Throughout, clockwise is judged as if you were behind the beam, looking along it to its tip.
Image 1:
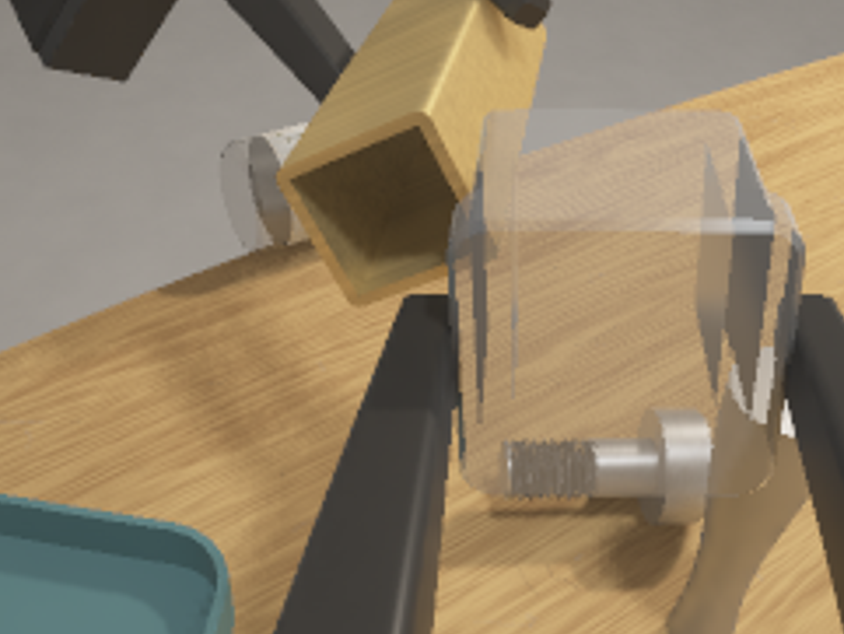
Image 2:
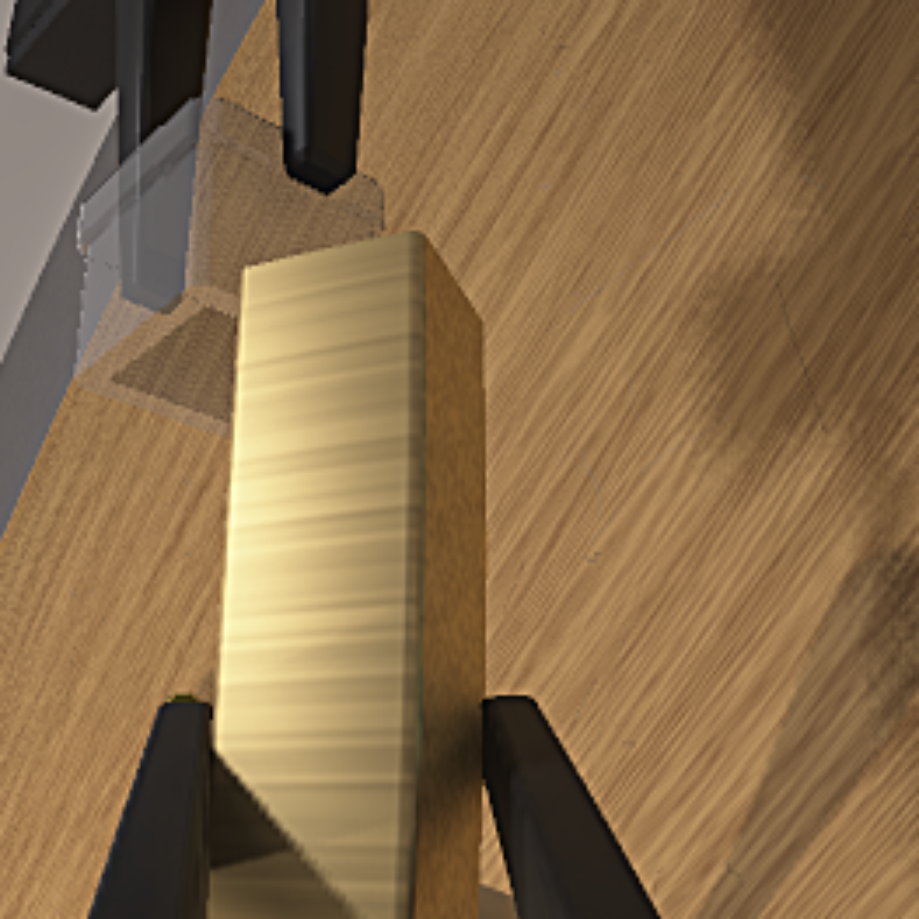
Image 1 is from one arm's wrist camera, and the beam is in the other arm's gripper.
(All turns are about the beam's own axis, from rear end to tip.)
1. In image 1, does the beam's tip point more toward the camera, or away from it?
Toward
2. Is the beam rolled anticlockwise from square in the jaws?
Yes
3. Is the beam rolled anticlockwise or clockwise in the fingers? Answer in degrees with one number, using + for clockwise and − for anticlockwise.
-27
